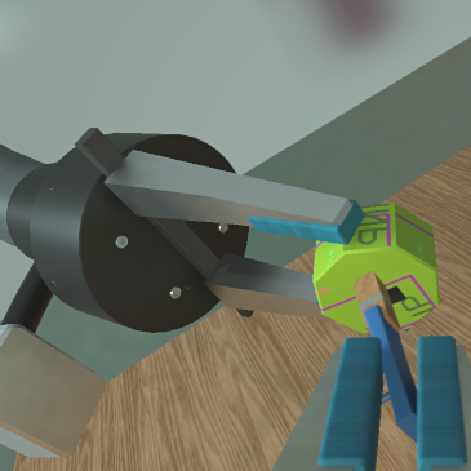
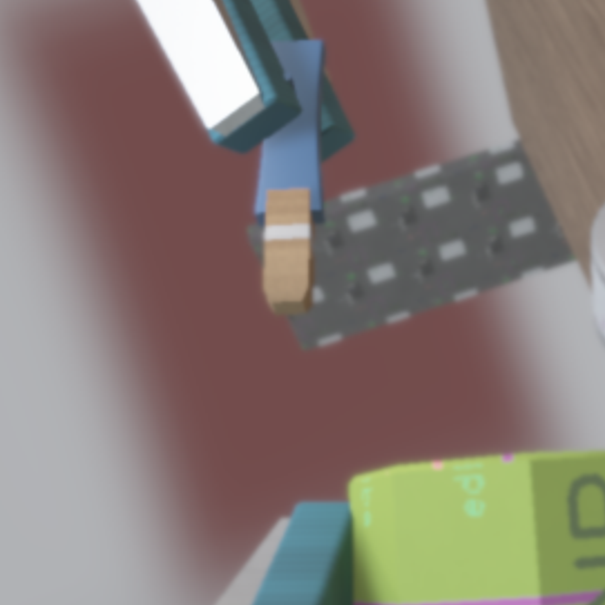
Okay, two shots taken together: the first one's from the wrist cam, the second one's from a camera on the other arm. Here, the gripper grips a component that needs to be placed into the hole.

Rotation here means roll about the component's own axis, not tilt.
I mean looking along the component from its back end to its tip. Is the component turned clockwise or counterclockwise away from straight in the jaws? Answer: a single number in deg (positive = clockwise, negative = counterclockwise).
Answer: -26
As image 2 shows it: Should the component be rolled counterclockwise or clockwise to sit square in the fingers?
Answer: Counterclockwise
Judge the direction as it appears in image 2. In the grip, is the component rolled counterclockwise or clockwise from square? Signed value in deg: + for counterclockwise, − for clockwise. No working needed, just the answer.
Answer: -26
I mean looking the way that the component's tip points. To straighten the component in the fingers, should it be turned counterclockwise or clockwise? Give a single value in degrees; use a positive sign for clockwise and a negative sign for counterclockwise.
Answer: +26
